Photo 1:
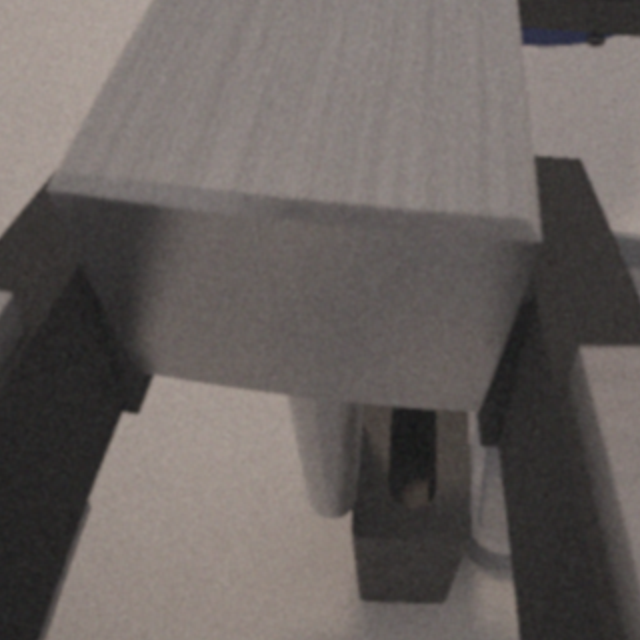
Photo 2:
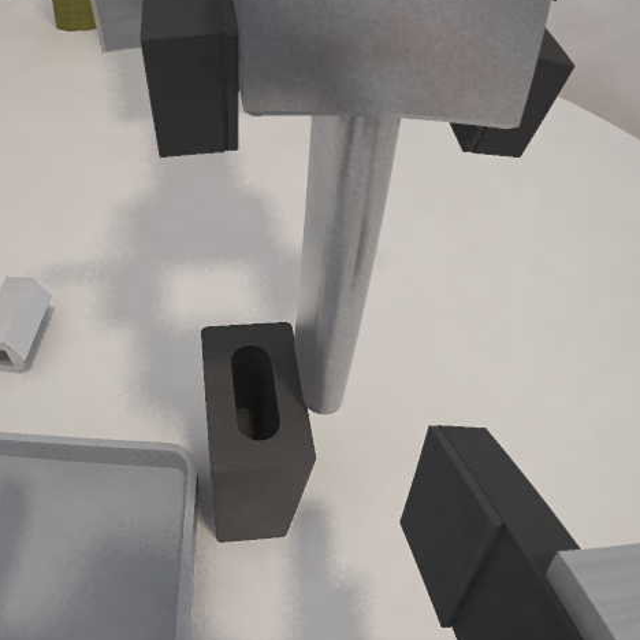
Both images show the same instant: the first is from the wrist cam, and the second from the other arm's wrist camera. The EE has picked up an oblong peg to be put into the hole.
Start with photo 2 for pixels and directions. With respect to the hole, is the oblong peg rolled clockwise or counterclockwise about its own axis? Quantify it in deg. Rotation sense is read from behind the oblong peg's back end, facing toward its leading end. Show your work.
Across its leading end, its midline runs from (298, 371) to (336, 369)
Matched to the hole, that would run from (298, 371) to (336, 368)
So it's rolled about 2° clockwise
Answer: 2 deg clockwise
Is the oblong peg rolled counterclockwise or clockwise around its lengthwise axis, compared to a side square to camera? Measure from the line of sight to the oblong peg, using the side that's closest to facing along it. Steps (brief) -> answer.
Across its leading end, its midline runs from (298, 371) to (336, 369)
Square to the camera, that would run from (298, 367) to (336, 373)
So it's rolled about 16° counterclockwise
Answer: Counterclockwise
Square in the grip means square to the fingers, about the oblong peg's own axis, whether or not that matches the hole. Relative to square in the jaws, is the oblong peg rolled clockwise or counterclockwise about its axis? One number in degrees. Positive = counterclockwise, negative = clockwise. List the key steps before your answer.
Across its leading end, its midline runs from (298, 371) to (336, 369)
Square in the fingers, that would run from (298, 371) to (336, 368)
So it's rolled about 2° clockwise
Answer: -2
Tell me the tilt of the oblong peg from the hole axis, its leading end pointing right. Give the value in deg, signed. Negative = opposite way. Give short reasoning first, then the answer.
Leading end at (317, 370)
50 mm back along its center line: (346, 164)
If it were straight, that would be at (364, 180)
The difference has a component of 19.4 px left
At about 6.73 px/mm, that's 19.4 / 6.73 = 2.9 mm
Its back end leans asin(2.9 / 50) = 3° that way, so its leading end points right
Answer: 3
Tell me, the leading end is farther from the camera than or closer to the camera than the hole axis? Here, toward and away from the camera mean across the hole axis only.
Farther
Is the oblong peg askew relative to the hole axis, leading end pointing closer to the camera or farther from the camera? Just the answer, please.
Closer
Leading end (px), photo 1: (336, 460)
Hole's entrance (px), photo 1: (413, 450)
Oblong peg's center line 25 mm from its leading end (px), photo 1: (332, 408)
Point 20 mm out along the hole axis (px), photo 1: (418, 401)
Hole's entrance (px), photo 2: (254, 390)
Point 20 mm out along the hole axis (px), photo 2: (259, 333)
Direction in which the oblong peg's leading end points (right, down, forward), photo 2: [0.02, 0.59, 0.81]
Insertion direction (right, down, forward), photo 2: [-0.02, 0.52, 0.85]
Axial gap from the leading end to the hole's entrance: 1.2 mm
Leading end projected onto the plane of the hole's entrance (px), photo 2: (316, 373)
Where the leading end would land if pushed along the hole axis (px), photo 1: (336, 462)
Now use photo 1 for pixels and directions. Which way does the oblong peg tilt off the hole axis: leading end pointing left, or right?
Left
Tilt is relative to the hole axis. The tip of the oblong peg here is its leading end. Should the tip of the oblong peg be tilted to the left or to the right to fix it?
The tip should be tilted to the right.
